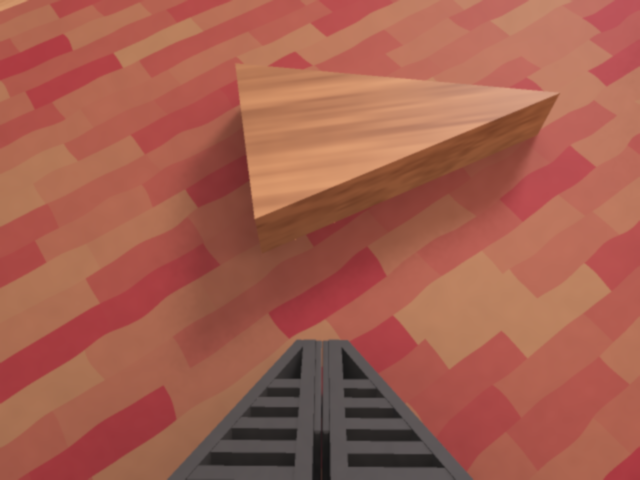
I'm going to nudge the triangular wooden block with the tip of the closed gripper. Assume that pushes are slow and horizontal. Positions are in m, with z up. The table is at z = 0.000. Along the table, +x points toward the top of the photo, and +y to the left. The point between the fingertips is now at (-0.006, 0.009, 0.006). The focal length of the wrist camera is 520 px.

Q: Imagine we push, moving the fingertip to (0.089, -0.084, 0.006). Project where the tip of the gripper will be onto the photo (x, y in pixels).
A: (617, 67)

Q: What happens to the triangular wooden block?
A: It slides along with almost no turn.

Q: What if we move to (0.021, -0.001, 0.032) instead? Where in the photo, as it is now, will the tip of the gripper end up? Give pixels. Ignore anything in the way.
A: (372, 199)

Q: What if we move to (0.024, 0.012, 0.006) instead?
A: (312, 249)

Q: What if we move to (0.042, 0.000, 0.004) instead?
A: (354, 194)

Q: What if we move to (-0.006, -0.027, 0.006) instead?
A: (481, 366)
